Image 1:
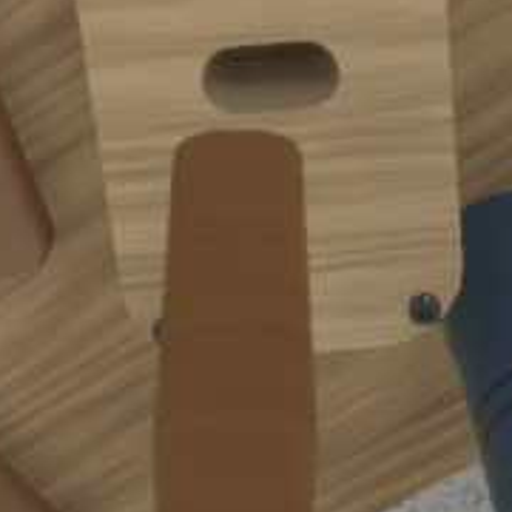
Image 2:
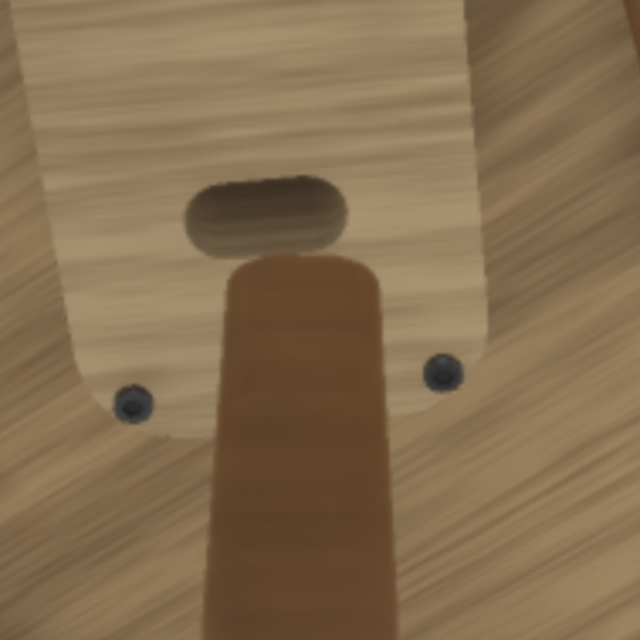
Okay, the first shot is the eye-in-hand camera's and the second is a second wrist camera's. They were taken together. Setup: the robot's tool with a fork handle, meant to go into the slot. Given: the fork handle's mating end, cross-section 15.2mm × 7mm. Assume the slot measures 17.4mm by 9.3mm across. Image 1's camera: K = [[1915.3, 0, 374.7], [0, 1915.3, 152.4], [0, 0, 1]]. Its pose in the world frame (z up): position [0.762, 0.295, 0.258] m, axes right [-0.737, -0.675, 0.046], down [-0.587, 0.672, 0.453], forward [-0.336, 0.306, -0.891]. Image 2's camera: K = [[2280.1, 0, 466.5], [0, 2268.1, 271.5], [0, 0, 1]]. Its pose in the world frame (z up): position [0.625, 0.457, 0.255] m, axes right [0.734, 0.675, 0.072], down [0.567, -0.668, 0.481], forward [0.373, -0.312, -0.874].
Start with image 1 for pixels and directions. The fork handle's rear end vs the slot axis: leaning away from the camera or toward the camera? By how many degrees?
0.9° away
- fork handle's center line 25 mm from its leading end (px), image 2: x=302, y=400
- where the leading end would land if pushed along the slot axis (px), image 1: x=240, y=90
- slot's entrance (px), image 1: x=270, y=77
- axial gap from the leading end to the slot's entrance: 15.4 mm
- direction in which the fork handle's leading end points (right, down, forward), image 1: [-0.06, -0.47, 0.88]
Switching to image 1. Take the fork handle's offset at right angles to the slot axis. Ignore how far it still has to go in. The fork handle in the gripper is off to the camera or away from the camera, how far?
Away from the camera, 1.9 mm.
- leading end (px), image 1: x=237, y=145
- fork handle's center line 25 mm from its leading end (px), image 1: x=237, y=252
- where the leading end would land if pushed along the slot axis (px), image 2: x=302, y=202
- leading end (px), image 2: x=303, y=272
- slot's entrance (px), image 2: x=266, y=218
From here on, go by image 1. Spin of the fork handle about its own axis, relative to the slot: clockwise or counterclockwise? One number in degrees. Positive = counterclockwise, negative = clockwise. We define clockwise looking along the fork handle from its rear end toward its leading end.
-6.2
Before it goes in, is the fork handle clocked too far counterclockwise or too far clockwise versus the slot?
clockwise
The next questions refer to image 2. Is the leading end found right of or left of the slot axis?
right
